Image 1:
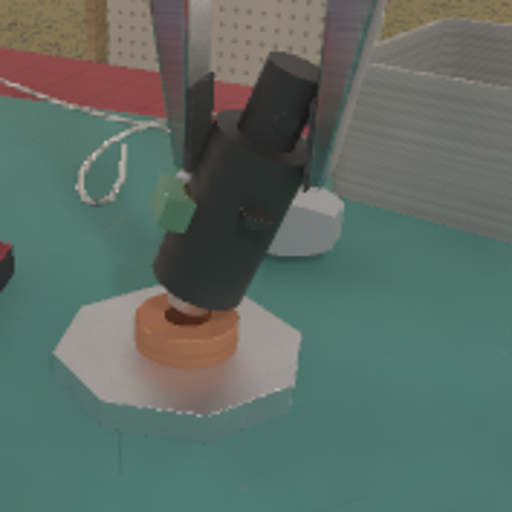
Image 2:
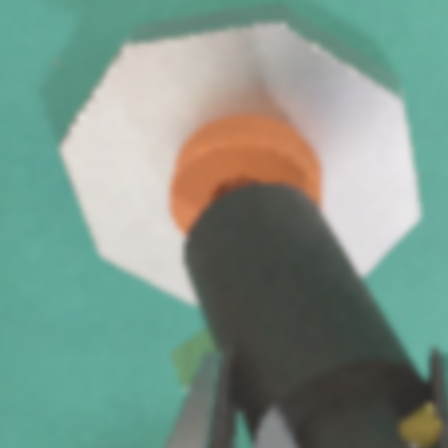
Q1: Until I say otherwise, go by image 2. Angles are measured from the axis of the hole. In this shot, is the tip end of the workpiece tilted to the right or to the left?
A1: It's tilted to the left.

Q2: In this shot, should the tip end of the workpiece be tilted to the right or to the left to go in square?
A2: It should be tilted to the right.

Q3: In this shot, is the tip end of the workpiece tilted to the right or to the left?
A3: It's tilted to the left.

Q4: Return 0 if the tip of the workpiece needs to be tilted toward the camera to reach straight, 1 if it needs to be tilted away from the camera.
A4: 0

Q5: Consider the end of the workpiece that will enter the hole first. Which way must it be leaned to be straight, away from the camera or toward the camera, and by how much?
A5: Toward the camera, 5°

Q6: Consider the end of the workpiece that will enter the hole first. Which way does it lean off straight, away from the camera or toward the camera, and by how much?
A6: Away from the camera, 5°
